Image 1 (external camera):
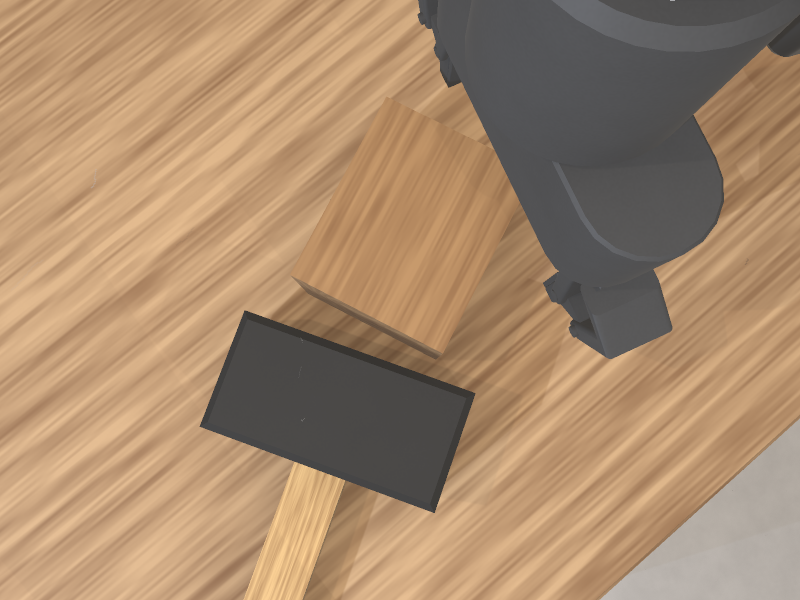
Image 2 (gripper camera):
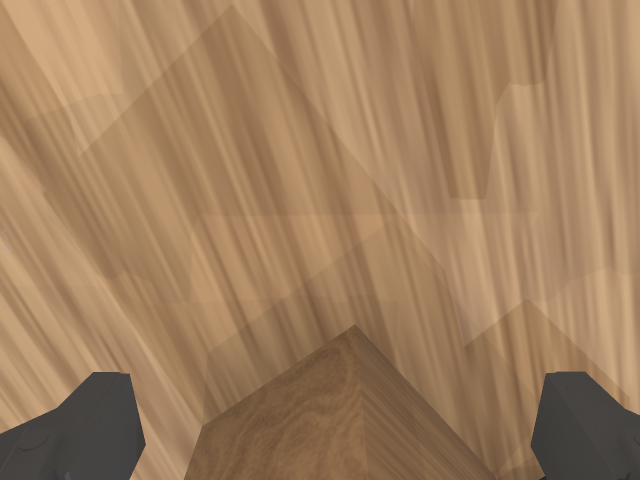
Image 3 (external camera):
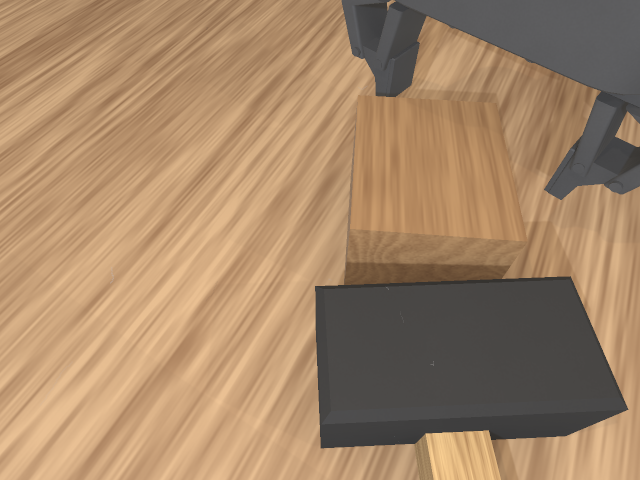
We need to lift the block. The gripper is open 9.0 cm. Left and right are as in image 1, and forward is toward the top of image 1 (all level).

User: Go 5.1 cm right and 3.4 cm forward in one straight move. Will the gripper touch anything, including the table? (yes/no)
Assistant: no
